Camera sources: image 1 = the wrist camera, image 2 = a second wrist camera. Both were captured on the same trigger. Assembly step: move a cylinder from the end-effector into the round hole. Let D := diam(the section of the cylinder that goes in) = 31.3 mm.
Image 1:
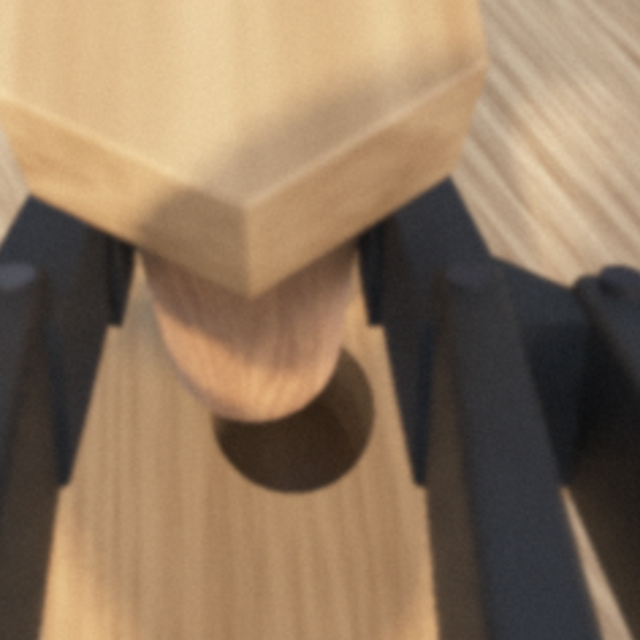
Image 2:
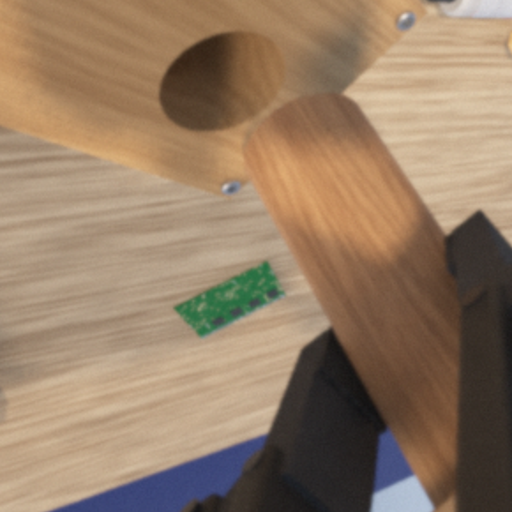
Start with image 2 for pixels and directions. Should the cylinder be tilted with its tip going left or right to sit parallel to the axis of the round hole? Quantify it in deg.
1 degree right

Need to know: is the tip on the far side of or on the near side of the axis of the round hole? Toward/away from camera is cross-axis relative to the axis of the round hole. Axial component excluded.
Far side

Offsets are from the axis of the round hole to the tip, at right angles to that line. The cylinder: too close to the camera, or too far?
Too far

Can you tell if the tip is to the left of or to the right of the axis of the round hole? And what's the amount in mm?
9.7 mm right

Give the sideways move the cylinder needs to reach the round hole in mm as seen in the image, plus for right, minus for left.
-9.7 mm
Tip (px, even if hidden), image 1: x=253, y=335
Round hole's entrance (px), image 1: x=292, y=407
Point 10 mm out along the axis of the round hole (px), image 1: x=293, y=394
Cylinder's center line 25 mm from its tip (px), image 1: x=250, y=287
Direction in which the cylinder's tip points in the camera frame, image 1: [0.01, 0.49, 0.87]
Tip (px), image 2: x=301, y=137
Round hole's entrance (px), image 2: x=224, y=84
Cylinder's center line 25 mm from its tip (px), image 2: x=349, y=215
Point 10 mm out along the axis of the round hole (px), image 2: x=240, y=113
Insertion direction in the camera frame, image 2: [-0.49, -0.78, 0.39]
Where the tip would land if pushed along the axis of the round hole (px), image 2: x=266, y=77
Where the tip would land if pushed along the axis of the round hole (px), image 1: x=253, y=367

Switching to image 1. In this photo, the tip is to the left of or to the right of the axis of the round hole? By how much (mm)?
7.5 mm left

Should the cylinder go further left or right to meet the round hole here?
right

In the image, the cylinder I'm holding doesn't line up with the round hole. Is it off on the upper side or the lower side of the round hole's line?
upper

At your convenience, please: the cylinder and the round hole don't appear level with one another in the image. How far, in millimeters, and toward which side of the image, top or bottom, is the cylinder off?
Toward the top, 7.8 mm
